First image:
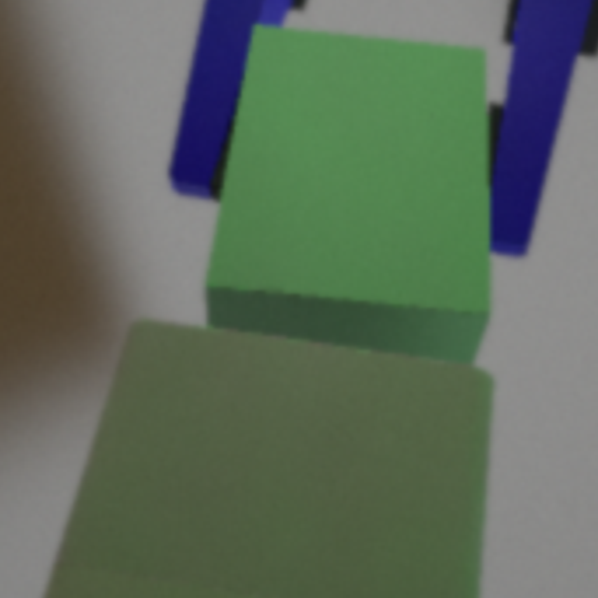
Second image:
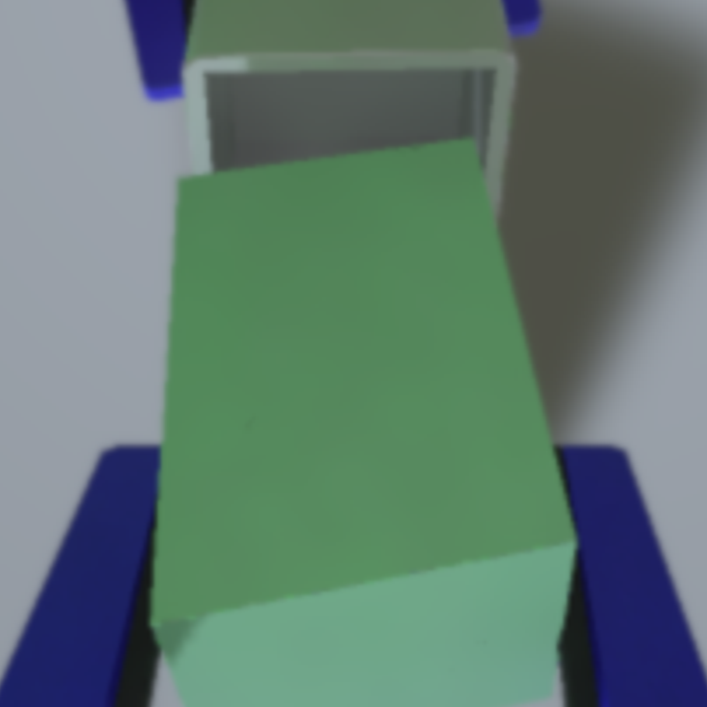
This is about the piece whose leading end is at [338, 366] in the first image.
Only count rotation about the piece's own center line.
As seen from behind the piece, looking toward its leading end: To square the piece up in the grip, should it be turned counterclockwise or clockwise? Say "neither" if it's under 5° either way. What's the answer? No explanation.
neither

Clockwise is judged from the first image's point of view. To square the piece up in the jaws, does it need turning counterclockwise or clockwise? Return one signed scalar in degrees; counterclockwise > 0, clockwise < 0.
4

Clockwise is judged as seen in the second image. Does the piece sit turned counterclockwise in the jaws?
Yes

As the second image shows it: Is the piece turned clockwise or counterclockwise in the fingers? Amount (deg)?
4° counterclockwise
